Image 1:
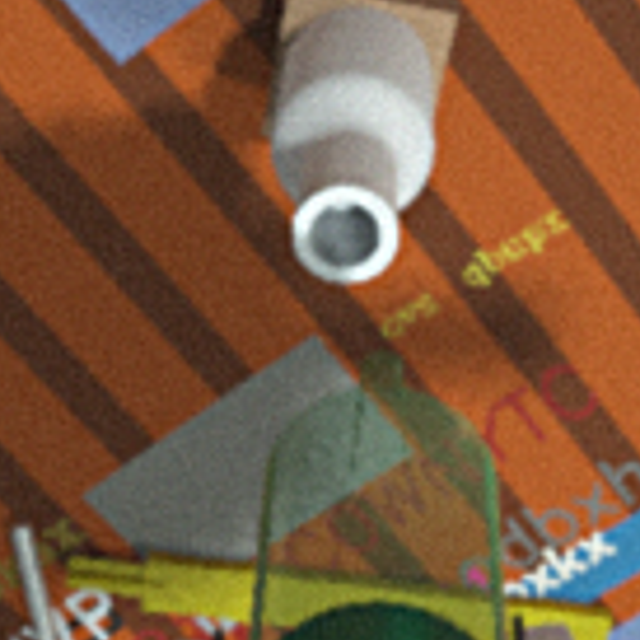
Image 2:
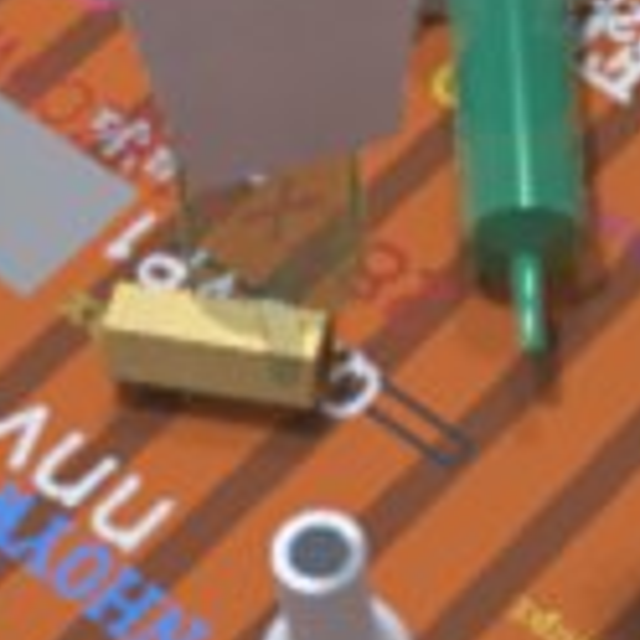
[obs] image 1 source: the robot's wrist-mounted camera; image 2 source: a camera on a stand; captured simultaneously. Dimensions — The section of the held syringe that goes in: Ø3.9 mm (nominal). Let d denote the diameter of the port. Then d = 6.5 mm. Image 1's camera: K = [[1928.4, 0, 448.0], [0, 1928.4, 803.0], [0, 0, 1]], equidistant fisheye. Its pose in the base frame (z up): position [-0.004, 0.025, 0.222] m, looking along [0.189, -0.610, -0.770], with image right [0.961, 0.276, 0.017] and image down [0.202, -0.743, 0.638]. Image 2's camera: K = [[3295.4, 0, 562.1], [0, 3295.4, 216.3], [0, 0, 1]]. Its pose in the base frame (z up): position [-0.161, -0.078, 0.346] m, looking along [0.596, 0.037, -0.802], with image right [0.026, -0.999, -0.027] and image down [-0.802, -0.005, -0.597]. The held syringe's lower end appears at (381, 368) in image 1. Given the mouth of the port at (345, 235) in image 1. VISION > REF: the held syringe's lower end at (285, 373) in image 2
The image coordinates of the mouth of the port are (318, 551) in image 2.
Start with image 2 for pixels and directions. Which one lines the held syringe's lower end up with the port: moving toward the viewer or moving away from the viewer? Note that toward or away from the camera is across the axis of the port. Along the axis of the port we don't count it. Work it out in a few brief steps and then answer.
Image 2: tip at (285, 373), port at (318, 551)
Image 1: tip at (381, 368), port at (345, 235)
Let g be the gap along the axis, d the offset away from image 2's camera, and s the offset to the right in image 2
s ≈ -0.3 mm
In image 2 it looks 17.0 mm out along the axis: 0.52 g + 0.85 d = 17.0
In image 1 it looks 3.6 mm across the axis (right is positive): 1.0 d + 0.03 s = 3.6
Solving: g = 26.8 mm, d = 3.6 mm
So: toward
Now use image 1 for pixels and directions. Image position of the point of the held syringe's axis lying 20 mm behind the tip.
(379, 511)
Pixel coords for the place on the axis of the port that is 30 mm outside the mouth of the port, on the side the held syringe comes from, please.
(333, 388)
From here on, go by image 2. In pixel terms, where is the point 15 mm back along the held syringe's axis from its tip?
(277, 278)
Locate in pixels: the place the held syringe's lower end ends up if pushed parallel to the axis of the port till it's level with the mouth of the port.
(310, 521)
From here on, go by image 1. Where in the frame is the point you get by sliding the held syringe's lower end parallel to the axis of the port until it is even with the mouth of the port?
(385, 234)
